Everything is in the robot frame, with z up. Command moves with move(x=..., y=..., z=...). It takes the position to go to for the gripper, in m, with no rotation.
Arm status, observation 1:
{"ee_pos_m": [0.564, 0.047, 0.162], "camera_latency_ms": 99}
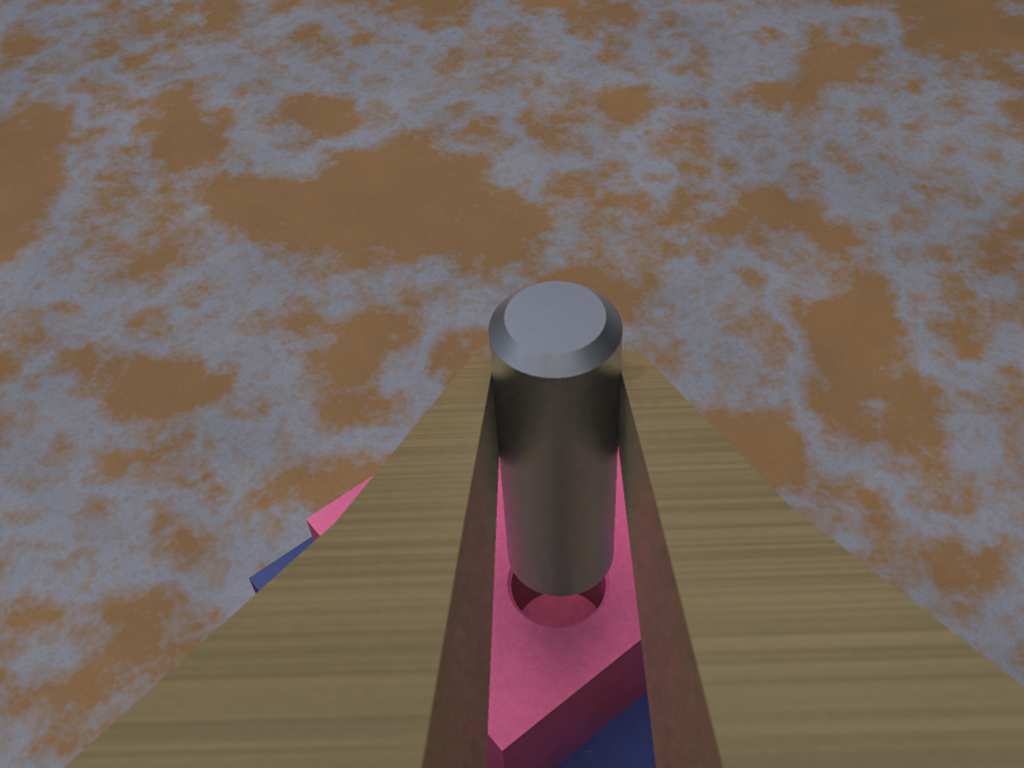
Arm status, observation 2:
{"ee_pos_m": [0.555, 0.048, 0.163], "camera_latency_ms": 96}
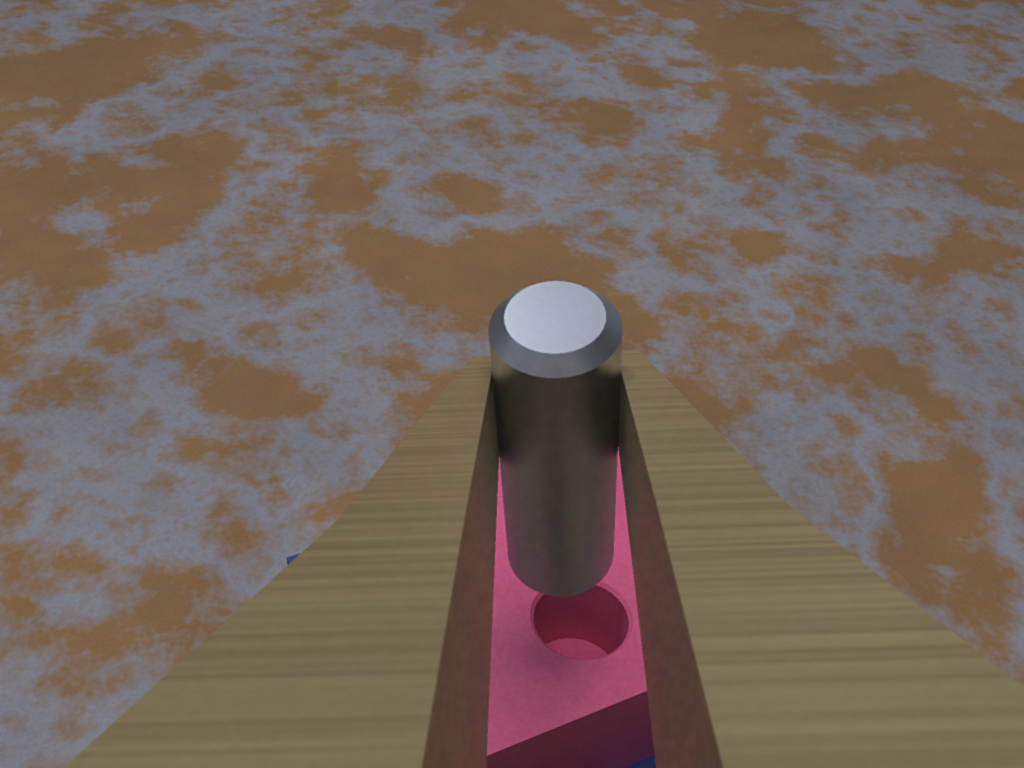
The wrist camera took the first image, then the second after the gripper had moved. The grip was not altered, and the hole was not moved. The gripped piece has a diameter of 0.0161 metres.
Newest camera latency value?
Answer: 96 ms
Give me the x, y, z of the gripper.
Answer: [0.555, 0.048, 0.163]
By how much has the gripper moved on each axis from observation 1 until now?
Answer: [-0.009, 0.001, 0.001]
